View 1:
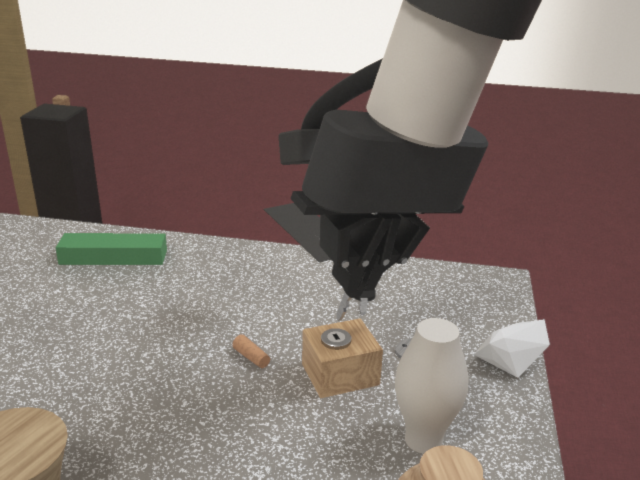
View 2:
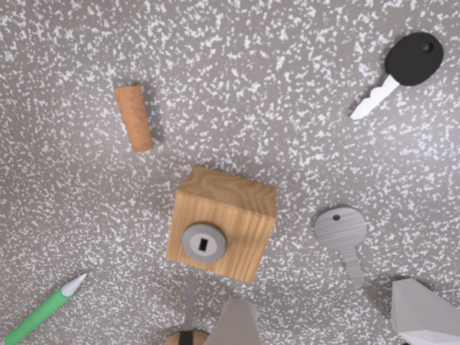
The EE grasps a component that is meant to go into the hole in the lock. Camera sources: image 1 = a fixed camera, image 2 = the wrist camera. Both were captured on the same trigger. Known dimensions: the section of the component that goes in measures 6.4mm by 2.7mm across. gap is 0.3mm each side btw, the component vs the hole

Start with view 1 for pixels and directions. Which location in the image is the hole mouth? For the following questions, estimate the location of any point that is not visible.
(336, 336)
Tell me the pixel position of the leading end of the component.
(339, 319)
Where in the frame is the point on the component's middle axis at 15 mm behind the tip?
(345, 302)
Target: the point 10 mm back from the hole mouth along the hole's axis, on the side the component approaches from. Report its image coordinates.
(336, 324)
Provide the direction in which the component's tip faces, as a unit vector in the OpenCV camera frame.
[-0.29, 0.83, 0.48]
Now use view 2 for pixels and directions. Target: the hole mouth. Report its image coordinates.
(203, 244)
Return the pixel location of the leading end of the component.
(192, 277)
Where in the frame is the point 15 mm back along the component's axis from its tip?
(189, 314)
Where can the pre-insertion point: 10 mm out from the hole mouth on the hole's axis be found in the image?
(197, 260)
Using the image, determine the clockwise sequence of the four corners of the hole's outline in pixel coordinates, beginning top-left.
(201, 237), (208, 239), (205, 251), (198, 249)
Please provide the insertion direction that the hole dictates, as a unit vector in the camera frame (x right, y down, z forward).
[0.15, -0.38, 0.91]
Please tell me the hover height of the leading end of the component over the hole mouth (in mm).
16.4
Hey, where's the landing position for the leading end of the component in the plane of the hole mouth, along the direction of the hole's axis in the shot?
(202, 250)
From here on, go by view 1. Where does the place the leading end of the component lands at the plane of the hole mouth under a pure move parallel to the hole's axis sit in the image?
(338, 339)
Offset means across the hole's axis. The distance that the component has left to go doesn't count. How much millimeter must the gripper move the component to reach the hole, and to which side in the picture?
1.4 mm to the left
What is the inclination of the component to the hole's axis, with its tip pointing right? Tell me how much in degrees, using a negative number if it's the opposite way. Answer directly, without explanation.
-15
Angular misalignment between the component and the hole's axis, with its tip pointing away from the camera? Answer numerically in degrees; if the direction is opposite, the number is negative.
1
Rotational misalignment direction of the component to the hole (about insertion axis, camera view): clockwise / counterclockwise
counterclockwise
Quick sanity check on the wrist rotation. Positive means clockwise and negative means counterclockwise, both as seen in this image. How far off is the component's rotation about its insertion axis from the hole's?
-10°
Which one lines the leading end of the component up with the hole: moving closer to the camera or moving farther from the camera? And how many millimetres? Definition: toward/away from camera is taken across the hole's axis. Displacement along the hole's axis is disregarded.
3.1 mm farther
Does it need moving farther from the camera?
Yes.
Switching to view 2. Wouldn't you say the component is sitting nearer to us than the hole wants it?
No
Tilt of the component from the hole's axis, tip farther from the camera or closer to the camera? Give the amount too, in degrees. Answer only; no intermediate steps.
6° closer
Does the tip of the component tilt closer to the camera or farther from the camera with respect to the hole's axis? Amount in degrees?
6° closer
